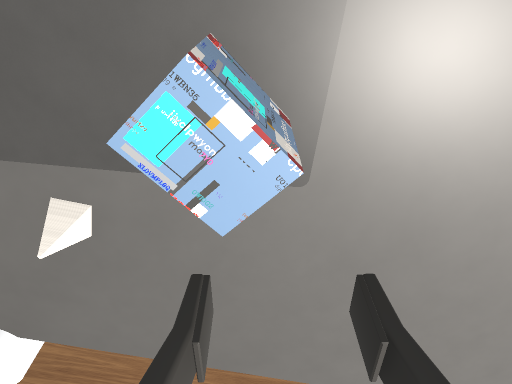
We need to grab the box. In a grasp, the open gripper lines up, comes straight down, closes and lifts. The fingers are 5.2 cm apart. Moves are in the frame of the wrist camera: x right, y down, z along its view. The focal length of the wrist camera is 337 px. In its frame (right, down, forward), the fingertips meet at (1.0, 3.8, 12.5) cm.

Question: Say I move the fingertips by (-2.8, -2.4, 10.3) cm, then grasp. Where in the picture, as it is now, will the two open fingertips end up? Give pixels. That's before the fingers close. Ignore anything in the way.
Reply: (190, 211) and (266, 211)

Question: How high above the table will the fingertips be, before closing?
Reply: 6.0 cm

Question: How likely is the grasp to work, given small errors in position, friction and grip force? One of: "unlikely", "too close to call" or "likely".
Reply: unlikely

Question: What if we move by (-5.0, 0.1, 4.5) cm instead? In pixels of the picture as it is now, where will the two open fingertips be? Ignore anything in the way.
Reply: (124, 268) and (227, 268)
